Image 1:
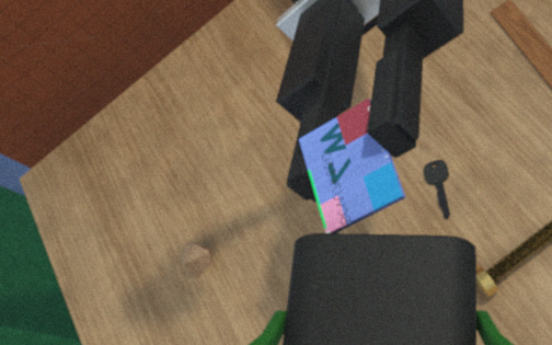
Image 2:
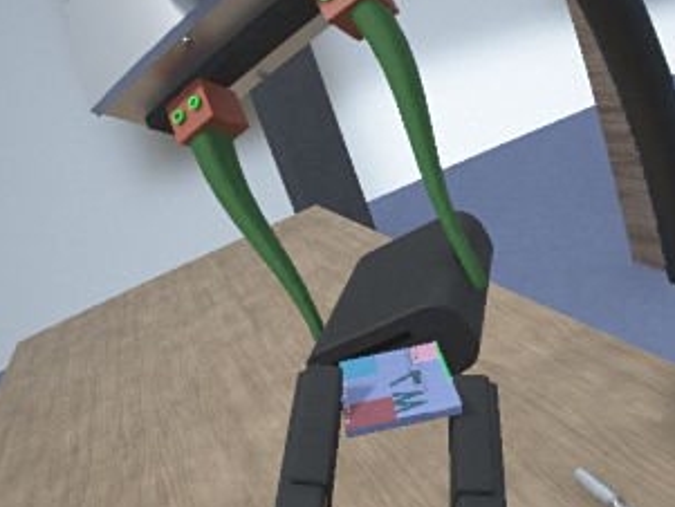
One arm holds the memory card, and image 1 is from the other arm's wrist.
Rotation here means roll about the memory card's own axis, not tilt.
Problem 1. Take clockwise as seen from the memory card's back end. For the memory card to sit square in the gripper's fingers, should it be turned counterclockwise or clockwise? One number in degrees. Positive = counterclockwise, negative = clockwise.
-14
